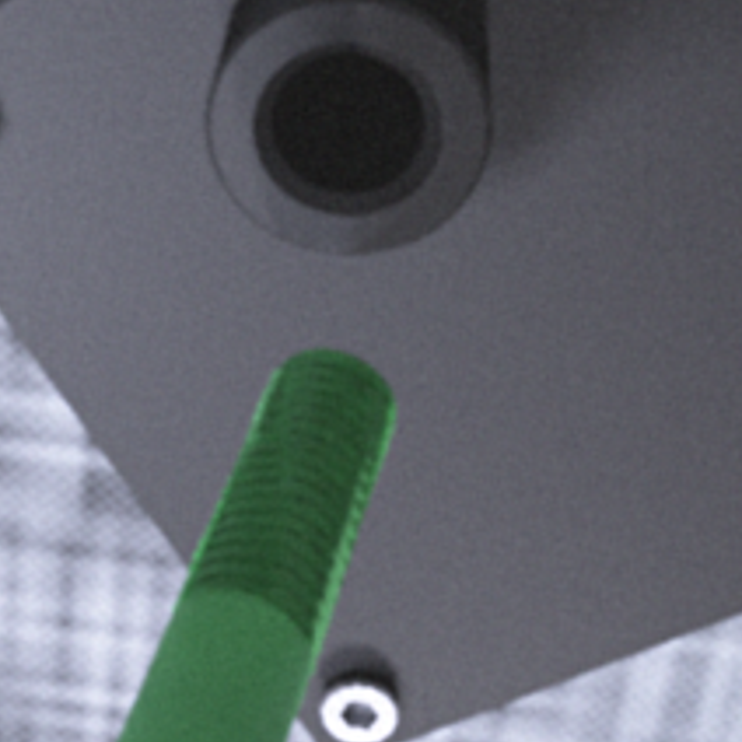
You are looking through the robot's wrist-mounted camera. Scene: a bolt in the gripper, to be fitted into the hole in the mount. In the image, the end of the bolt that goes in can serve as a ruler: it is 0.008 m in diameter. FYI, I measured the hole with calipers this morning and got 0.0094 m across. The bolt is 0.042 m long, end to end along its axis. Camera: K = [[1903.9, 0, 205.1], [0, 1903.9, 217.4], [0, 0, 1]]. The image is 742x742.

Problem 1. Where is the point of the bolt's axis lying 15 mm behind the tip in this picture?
(269, 567)
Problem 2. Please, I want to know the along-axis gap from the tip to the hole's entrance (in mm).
7.0
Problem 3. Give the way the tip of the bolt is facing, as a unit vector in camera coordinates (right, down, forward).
[0.28, -0.53, 0.80]
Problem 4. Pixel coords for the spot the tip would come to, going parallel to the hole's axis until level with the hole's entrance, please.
(339, 338)
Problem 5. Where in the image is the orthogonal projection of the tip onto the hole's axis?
(341, 182)
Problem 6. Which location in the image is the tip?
(334, 398)
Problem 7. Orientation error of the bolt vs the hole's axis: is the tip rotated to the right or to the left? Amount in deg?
10° right
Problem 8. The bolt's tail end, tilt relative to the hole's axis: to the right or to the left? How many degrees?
10° left
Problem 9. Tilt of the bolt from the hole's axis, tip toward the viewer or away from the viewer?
Toward
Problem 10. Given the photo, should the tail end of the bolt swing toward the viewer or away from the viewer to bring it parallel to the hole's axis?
Toward
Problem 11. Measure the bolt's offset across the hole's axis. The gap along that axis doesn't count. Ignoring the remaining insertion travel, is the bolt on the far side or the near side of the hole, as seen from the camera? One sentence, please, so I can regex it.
It is on the far side.
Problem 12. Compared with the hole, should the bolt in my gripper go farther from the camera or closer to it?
It should go closer to the camera.
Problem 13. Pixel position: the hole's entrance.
(347, 131)
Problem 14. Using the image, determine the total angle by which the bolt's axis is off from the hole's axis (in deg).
12
